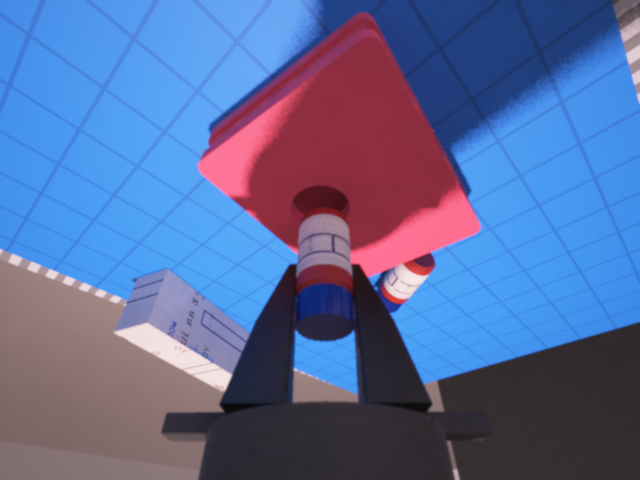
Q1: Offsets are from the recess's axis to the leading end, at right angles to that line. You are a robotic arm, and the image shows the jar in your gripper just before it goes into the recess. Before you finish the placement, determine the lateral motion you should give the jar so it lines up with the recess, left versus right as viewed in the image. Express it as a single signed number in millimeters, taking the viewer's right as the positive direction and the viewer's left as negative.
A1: -2 mm

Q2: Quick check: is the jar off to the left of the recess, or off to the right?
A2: It's off to the right.

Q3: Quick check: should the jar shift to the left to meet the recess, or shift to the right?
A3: It should shift to the left.
